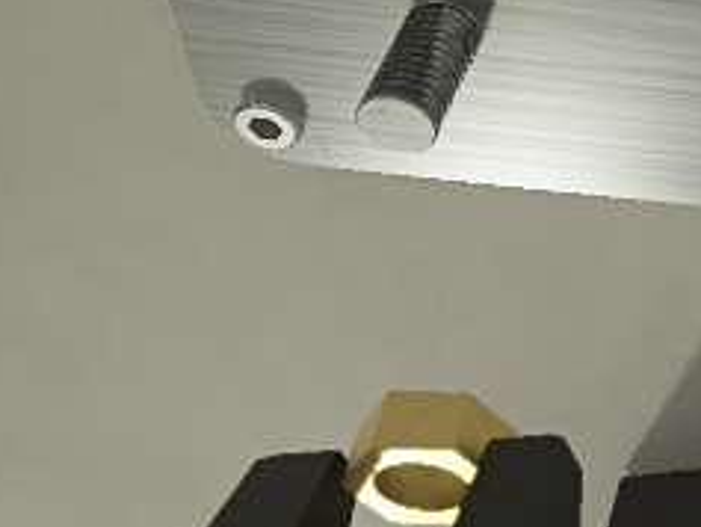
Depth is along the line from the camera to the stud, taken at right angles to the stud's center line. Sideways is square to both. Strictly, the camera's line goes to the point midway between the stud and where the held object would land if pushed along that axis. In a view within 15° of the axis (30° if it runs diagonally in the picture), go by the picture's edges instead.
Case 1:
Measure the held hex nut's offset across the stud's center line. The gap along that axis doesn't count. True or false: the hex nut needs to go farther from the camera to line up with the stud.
False
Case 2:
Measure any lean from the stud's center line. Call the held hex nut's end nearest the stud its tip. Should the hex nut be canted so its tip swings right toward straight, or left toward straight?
Right
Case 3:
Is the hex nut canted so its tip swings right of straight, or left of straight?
Left
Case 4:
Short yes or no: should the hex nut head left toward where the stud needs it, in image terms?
Yes
